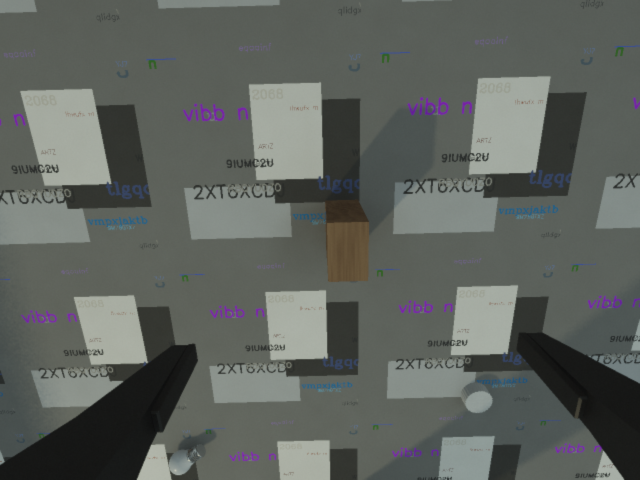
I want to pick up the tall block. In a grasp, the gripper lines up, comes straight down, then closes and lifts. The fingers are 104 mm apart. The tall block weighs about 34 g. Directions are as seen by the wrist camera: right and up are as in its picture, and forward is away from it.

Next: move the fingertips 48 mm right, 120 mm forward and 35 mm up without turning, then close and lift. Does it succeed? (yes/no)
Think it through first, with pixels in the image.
Open fingertips: (331, 241) and (492, 235)
Their height above the table: 41 mm
Way in: a finger hits the tall block at (330, 257).
Answer: no

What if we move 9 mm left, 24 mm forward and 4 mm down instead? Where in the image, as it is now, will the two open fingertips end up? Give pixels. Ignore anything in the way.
(195, 342) and (462, 333)

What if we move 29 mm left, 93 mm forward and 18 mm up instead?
(200, 272) and (380, 265)

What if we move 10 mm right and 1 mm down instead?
(227, 354) and (546, 343)

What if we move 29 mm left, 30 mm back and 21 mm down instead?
(40, 474) and (465, 460)

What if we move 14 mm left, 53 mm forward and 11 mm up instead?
(204, 294) and (426, 286)

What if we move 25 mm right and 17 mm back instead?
(267, 369) and (638, 356)

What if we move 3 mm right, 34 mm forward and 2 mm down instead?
(231, 332) and (480, 324)
